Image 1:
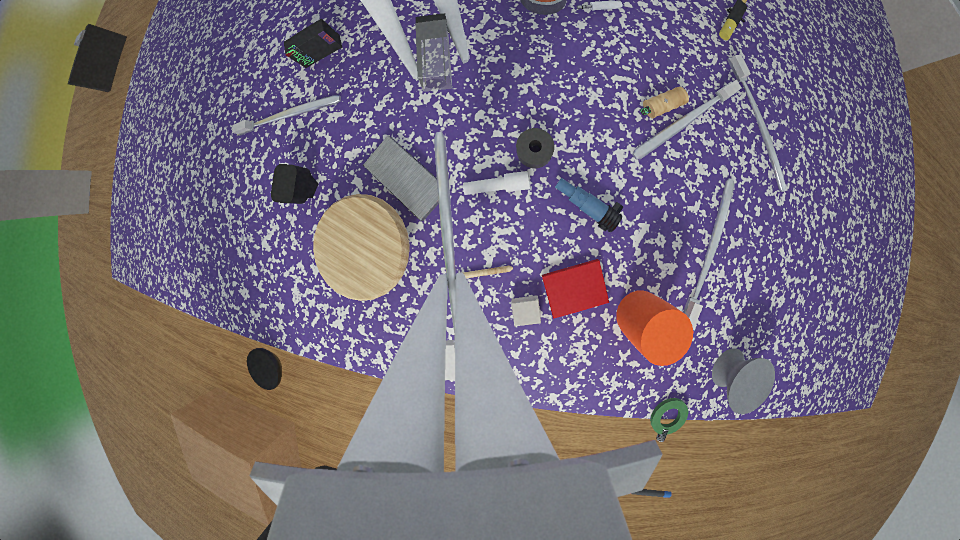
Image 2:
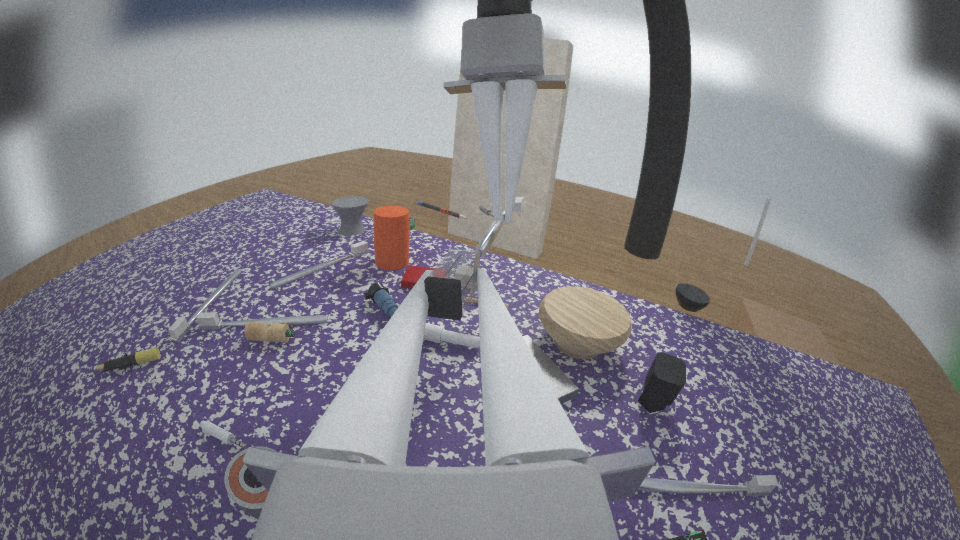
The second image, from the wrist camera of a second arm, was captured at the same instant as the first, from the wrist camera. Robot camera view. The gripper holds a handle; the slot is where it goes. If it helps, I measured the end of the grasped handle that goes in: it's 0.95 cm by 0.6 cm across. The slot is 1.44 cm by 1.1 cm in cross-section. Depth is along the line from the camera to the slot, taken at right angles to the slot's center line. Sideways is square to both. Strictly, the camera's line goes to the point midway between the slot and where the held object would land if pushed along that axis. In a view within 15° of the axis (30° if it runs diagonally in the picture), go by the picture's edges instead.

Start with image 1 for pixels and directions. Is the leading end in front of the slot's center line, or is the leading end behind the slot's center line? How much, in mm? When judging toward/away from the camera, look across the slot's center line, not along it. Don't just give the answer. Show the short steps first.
Image 1: leading end at (439, 133), slot at (435, 83)
Image 2: leading end at (479, 253), slot at (466, 265)
Let g be the gap along the axis, d the offset away from image 1's camera, and s the offset to the right in image 1
s ≈ 0.2 mm
In image 1 it looks 27.2 mm out along the axis: 0.91 g + 0.4 d = 27.2
In image 2 it looks 10.8 mm out along the axis: 0.5 g - 0.68 d - 0.53 s = 10.8
Solving: g = 27.9 mm, d = 4.5 mm
Final answer: Behind, 4.5 mm

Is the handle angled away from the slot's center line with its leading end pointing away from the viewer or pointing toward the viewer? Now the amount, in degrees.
0 degrees
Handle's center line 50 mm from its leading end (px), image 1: (446, 224)
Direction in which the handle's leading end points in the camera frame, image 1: [-0.08, -0.99, -0.14]
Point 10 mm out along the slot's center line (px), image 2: (471, 258)
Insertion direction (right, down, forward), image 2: [-0.25, 0.43, -0.87]
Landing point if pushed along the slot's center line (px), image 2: (467, 272)
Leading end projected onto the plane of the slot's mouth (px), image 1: (436, 86)
